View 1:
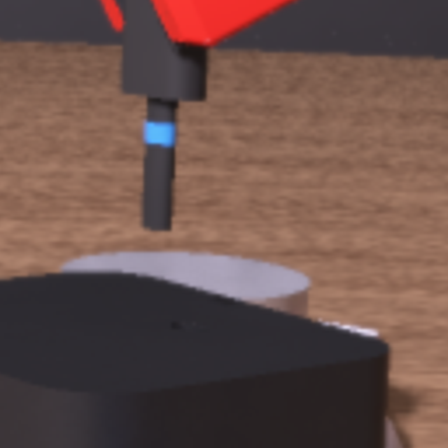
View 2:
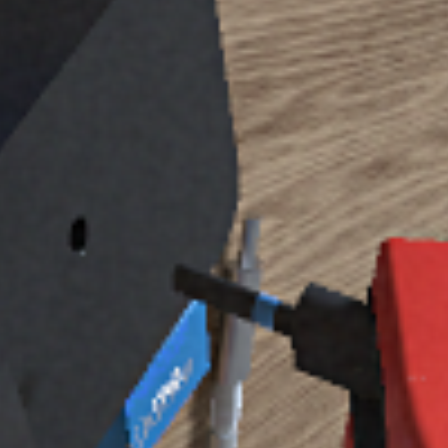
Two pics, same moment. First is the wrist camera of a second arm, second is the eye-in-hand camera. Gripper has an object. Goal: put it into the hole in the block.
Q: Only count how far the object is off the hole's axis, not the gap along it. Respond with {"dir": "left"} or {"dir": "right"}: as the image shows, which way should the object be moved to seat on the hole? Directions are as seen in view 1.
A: {"dir": "right"}
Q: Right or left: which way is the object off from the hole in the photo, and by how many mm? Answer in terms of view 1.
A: Left, 4.3 mm
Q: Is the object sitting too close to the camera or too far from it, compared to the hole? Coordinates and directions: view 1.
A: Too far
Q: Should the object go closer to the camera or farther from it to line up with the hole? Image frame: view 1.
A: Closer
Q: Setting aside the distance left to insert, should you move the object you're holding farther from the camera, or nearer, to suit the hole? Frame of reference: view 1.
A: Nearer
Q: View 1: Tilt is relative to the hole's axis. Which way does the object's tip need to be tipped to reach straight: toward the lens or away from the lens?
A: Away from the lens, by 2°.
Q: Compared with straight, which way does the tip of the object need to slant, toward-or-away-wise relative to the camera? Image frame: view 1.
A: Away from the camera
